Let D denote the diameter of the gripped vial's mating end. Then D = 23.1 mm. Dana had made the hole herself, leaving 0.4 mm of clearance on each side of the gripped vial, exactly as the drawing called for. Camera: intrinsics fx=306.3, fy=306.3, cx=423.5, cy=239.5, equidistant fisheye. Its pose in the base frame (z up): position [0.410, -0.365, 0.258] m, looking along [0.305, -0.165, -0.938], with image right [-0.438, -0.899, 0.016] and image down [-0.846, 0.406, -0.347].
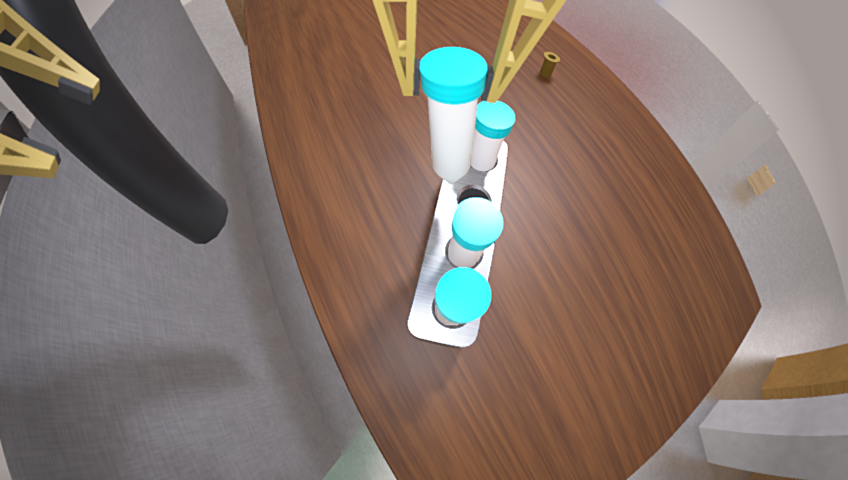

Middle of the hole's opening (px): (474, 200)
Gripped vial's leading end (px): (450, 180)
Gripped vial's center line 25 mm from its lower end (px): (451, 159)
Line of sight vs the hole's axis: 29°
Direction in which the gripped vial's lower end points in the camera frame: [0.06, 0.35, 0.94]
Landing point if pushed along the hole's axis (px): (447, 200)
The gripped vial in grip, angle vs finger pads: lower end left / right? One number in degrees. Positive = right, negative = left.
6
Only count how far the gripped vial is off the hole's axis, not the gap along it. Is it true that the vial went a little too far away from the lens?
No
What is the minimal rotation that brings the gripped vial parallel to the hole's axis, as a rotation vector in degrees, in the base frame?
[4, -2, 0]
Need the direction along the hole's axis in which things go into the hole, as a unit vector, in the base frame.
[0.00, 0.00, -1.00]
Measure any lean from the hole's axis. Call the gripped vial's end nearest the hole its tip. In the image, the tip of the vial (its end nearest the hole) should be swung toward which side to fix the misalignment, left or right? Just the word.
left
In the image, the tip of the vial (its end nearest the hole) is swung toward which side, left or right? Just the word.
right
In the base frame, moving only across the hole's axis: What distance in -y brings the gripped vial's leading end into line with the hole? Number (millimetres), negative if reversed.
19
